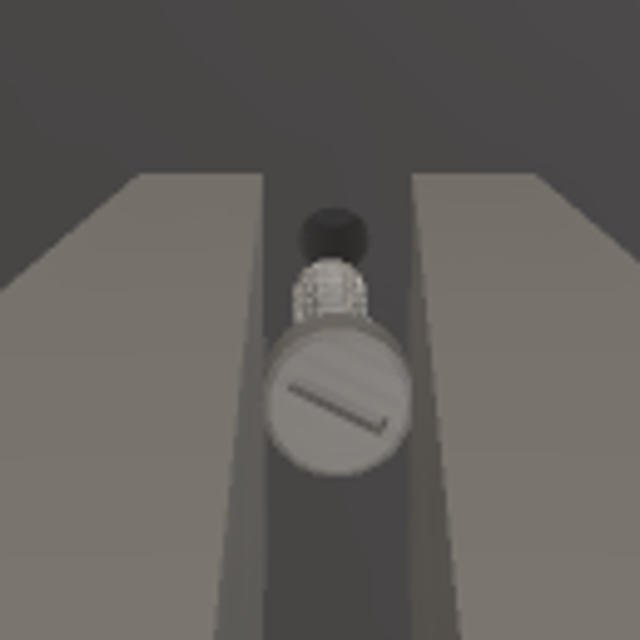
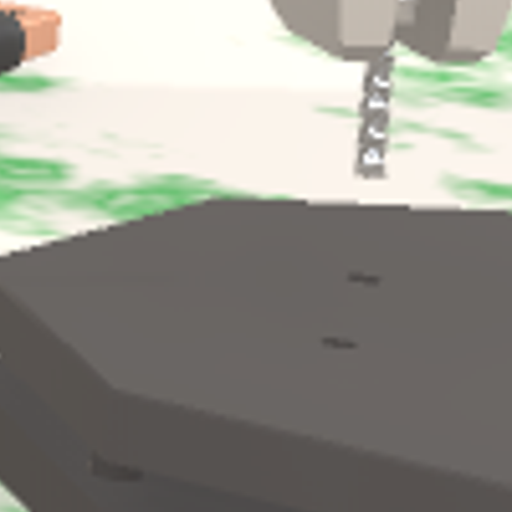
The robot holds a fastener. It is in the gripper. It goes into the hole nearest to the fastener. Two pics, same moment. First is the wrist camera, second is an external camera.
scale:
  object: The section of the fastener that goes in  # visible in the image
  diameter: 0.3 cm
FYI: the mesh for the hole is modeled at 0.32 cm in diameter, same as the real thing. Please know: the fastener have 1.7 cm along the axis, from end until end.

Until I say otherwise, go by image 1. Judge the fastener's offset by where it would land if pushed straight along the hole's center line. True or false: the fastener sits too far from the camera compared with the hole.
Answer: False
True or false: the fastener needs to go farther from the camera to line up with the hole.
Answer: True
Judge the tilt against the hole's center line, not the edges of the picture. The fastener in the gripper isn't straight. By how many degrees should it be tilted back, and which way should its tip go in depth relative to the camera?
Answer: 8°, tip toward the camera
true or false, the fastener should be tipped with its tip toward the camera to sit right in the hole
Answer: true
